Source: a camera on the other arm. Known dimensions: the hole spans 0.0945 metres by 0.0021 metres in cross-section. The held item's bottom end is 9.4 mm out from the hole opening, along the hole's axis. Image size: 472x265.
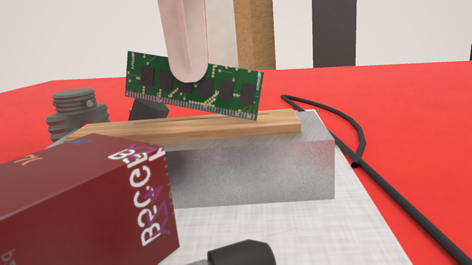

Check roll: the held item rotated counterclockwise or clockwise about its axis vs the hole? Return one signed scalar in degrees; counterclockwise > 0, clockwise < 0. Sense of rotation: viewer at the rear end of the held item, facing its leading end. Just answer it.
-13

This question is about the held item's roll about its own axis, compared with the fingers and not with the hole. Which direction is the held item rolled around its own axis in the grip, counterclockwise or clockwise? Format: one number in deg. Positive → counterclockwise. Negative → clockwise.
-13

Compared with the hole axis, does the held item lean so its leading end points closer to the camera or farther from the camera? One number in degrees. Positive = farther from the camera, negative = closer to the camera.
-2

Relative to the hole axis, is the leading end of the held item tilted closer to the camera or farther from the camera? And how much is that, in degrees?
Closer, 2°

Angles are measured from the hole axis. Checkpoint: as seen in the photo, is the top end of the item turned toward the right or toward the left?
right

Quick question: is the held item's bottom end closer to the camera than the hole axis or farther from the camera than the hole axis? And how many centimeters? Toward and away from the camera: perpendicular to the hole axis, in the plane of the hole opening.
Hard to tell from this view: somewhere between 0.70 cm closer and 0.50 cm farther. A closer look or another angle would help.

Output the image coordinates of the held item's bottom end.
[188, 107]

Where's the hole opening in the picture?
[200, 118]

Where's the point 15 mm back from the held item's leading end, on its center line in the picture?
[190, 85]

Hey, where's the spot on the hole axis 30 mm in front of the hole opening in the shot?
[195, 75]

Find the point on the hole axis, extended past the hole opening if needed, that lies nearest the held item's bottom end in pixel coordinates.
[199, 105]

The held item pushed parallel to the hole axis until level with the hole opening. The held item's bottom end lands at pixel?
[189, 121]
